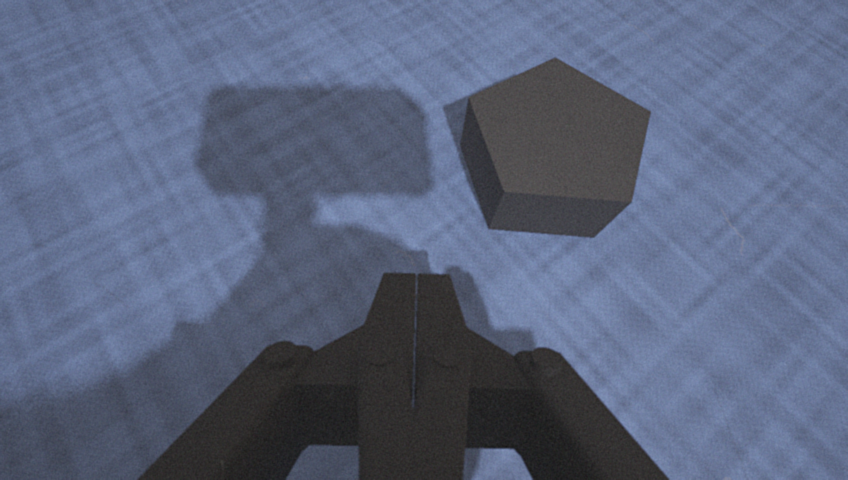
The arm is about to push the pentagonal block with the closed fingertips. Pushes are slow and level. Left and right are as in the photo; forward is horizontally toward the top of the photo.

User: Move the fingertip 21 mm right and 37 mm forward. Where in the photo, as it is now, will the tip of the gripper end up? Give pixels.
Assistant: [493, 166]

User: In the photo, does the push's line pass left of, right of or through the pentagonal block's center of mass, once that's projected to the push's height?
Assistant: Left of it

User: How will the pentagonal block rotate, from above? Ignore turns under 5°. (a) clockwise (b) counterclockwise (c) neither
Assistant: a

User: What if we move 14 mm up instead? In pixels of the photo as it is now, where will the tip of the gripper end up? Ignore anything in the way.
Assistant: [416, 279]

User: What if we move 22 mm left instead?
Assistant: [319, 298]
